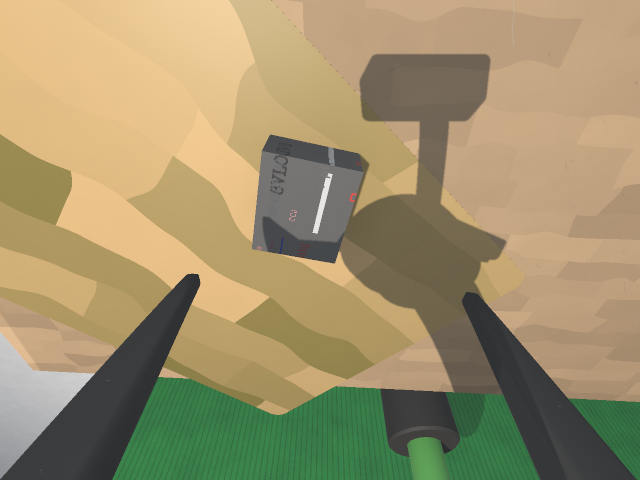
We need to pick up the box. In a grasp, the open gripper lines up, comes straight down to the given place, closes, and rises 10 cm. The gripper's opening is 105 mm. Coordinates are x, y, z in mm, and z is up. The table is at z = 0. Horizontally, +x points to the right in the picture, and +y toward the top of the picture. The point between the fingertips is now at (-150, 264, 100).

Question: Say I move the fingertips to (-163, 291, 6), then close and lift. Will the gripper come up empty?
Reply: Yes

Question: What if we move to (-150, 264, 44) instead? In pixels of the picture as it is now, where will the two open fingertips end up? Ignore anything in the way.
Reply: (234, 207) and (426, 221)

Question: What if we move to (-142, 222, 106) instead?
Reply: (235, 356) and (461, 370)
